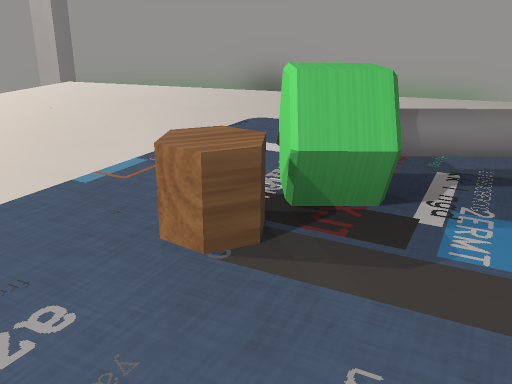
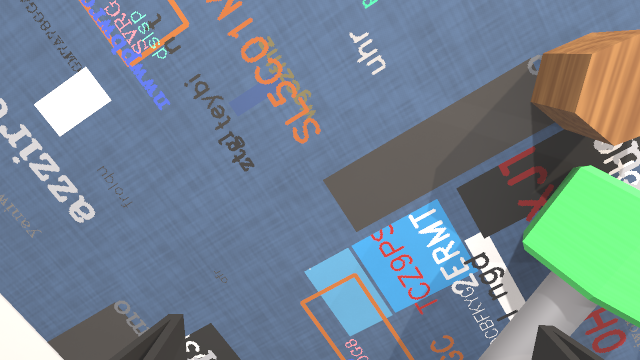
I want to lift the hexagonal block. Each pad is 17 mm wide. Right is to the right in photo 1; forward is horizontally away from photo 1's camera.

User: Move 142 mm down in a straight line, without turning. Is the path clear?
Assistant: No.
